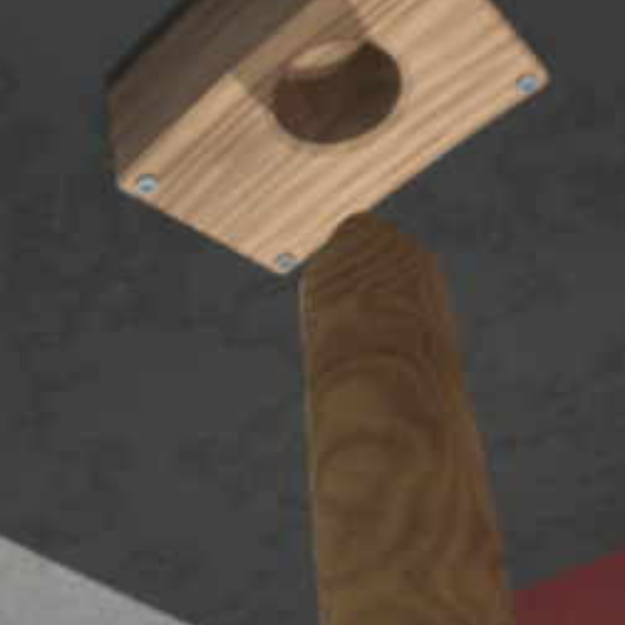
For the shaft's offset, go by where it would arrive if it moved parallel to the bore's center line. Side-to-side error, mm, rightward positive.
-5.9 mm
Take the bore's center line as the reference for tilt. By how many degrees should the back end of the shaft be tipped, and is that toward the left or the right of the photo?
8.3°, toward the right.
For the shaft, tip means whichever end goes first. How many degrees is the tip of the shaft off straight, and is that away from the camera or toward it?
9.9°, away from the camera
